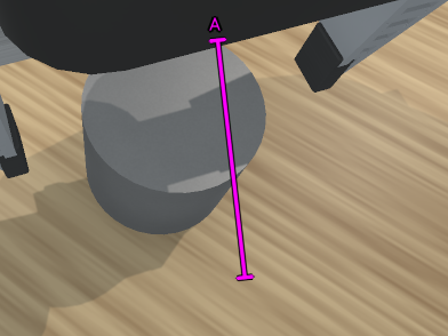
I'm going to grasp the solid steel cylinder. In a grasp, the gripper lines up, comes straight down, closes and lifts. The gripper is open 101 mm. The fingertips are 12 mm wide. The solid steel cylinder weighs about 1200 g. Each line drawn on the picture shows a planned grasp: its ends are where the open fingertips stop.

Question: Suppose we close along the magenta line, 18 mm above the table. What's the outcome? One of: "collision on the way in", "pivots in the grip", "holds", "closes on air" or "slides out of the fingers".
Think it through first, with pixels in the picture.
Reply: Open fingertips: (244, 277) and (217, 40)
Way in: clear.
The fingers overlap it by 36 mm from their tips.
They meet a corner or a slope.
That's too steep for friction to hold.
Answer: slides out of the fingers
